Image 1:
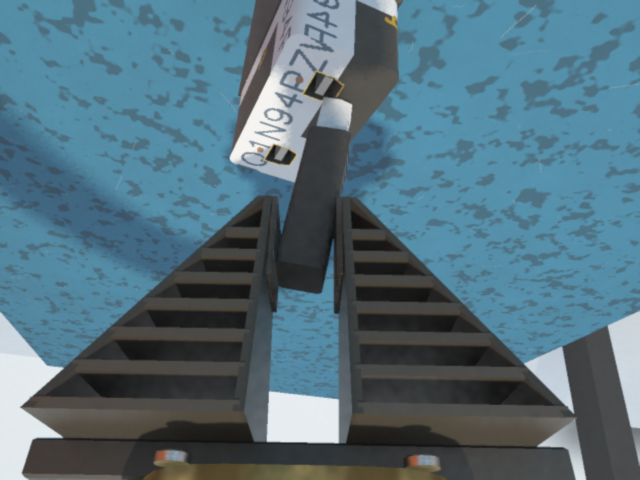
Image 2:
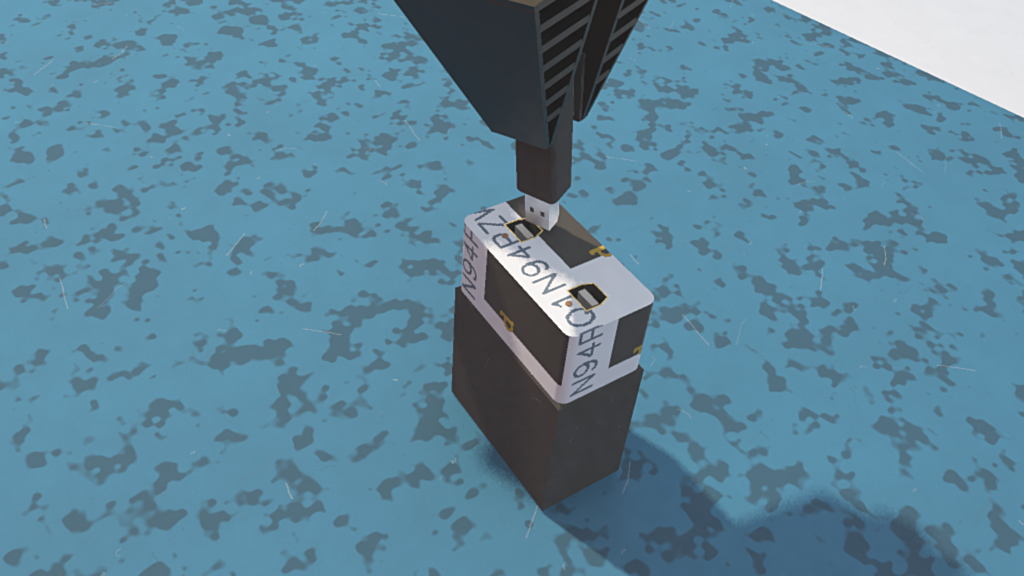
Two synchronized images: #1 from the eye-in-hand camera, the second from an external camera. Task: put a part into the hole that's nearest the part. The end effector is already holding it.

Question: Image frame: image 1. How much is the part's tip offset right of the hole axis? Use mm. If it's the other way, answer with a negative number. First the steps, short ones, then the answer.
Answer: Tip at x=337, y=109, hole at x=323, y=88
Gap along the axis ≈ 3.5 mm
Pushed straight in, it lands at x=338, y=99
Its miss has a component of 14.9 px right
Scale that way ≈ 3.85 px/mm
Offset = 14.9 / 3.85 = 3.9 mm
Answer: 3.9

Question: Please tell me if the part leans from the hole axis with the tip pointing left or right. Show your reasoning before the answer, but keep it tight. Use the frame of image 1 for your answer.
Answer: Tip at x=337, y=109
30 mm back along its center line: x=316, y=203
If it were straight, that would be at x=332, y=207
The difference has a component of 16.3 px left
At about 4.34 px/mm, that's 16.3 / 4.34 = 3.8 mm
Its rear end leans asin(3.8 / 30) = 7° that way, so its tip points right
Answer: Right

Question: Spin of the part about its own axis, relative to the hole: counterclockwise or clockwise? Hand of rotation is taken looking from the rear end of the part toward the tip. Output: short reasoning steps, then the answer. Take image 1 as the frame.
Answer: Across its tip, its midline runs from x=323, y=107 to x=351, y=111
Matched to the hole, that would run from x=324, y=104 to x=349, y=115
So it's rolled about 24° counterclockwise
Answer: Counterclockwise

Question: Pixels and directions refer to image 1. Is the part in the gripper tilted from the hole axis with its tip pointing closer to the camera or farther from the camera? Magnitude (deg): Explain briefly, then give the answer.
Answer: Tip at x=337, y=109
30 mm back along its center line: x=316, y=203
If it were straight, that would be at x=332, y=207
The difference has a component of 2.1 px closer to the camera
At about 2.36 px/mm, that's 2.1 / 2.36 = 0.9 mm
Its rear end leans asin(0.9 / 30) = 2° that way, so its tip points farther from the camera
Answer: Farther, 2 deg

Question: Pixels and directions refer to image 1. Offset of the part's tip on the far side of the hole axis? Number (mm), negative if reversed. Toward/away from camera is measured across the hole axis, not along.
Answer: 3.8

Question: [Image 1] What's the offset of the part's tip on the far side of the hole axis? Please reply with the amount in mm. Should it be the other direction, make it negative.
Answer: 3.8
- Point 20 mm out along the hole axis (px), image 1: x=319, y=149
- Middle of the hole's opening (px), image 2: x=524, y=228
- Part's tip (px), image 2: x=544, y=218
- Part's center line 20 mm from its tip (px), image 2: x=543, y=166
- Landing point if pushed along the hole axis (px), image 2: x=542, y=227

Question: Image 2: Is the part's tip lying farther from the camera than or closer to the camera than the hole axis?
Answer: Farther
